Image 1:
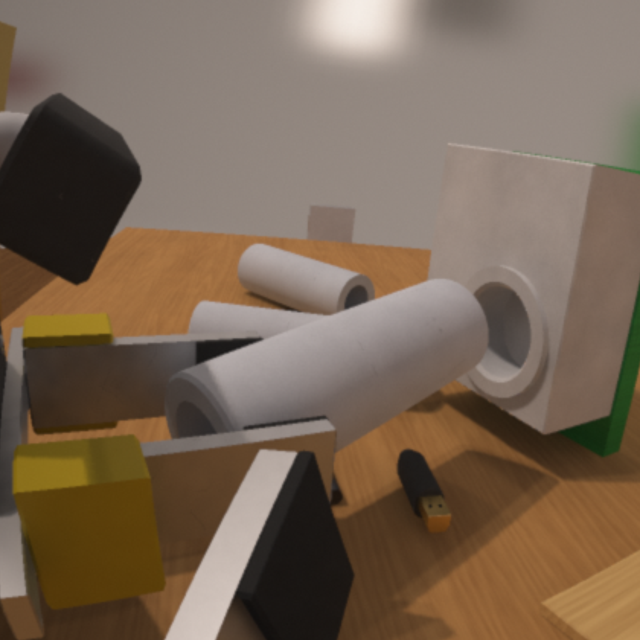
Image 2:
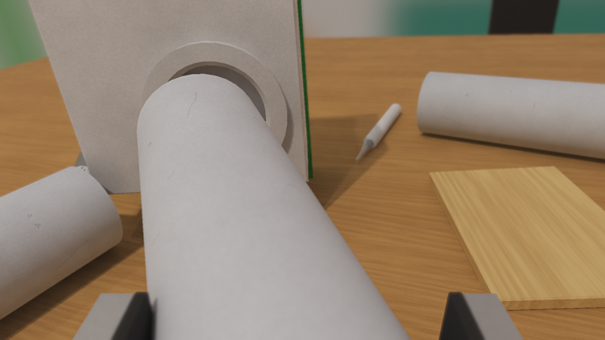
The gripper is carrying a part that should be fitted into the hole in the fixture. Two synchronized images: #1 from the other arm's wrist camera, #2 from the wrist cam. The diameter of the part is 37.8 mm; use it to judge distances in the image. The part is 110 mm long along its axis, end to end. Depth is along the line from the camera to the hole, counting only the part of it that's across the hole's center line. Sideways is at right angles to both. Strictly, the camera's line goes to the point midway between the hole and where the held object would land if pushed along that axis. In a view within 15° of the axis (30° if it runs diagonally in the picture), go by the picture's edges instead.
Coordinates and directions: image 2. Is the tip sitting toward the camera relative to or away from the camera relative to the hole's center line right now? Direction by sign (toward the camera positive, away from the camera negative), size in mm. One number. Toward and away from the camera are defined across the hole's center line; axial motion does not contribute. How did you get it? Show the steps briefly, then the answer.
Image 2: tip at (200, 132), hole at (214, 117)
Image 1: tip at (446, 326), hole at (495, 332)
Let g be the gap along the axis, d the offset away from image 2's camera, and s the offset to the right in image 2
s ≈ -1.7 mm
In image 2 it looks 6.3 mm out along the axis: 0.39 g + 0.92 d + 0.01 s = 6.3
In image 1 it looks 18.5 mm out along the axis: 0.75 g + 0.56 d - 0.34 s = 18.5
Solving: g = 27.5 mm, d = -4.8 mm
Final answer: 4.8

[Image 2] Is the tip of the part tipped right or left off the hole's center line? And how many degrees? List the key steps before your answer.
Tip at (200, 132)
50 mm back along its center line: (234, 228)
If it were straight, that would be at (150, 221)
The difference has a component of 77.9 px right
At about 4.67 px/mm, that's 77.9 / 4.67 = 16.7 mm
Its back end leans asin(16.7 / 50) = 20° that way, so its tip points left
Final answer: 20° left

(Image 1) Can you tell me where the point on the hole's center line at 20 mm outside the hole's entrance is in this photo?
(457, 336)

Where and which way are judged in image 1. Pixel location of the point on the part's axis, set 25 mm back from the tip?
(405, 346)

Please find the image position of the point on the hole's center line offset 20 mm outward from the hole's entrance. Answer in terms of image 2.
(204, 137)

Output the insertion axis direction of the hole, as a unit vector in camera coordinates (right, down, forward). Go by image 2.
[0.00, -0.47, 0.88]

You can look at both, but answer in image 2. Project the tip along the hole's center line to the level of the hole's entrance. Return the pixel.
(216, 104)

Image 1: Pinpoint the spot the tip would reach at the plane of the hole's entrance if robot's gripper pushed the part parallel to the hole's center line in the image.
(499, 322)

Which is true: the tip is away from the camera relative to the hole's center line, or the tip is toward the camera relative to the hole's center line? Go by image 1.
toward

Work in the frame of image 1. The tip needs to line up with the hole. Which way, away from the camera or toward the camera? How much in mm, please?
3.1 mm away
